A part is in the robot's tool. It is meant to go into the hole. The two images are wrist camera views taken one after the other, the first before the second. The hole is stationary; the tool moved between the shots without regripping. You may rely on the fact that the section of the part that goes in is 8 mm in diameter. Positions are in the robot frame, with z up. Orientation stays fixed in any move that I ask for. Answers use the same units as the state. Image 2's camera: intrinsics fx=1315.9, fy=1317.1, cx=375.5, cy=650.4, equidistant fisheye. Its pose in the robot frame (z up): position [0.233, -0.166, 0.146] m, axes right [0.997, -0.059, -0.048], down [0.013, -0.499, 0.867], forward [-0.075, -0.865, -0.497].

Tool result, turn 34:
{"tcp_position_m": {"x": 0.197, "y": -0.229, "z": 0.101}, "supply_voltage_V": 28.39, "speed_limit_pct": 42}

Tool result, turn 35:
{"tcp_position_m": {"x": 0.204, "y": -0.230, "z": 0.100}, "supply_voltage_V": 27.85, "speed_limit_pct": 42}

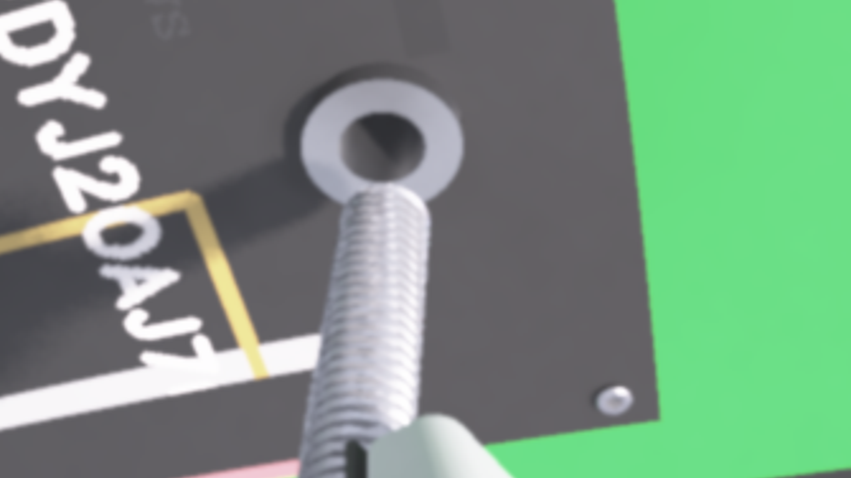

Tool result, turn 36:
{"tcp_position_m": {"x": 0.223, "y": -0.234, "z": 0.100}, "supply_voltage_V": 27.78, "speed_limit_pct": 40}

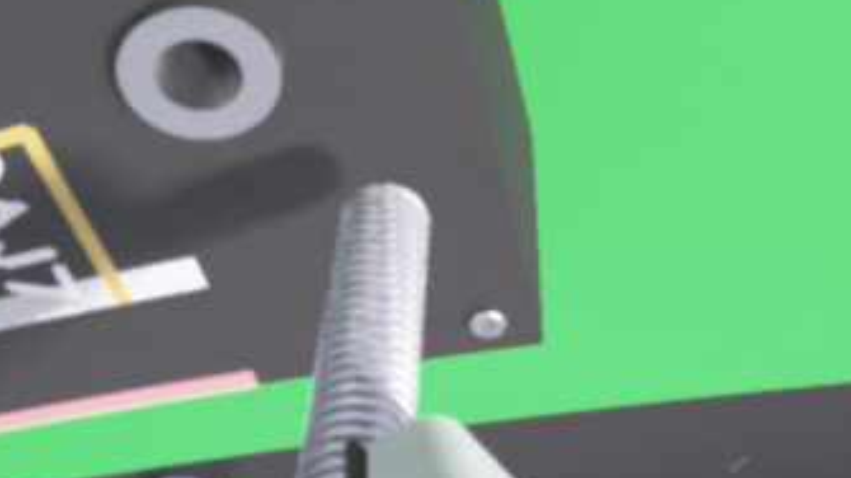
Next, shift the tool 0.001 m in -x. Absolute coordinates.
{"x": 0.222, "y": -0.234, "z": 0.100}
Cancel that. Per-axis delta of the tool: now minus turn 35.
{"x": 0.019, "y": -0.004, "z": 0.000}
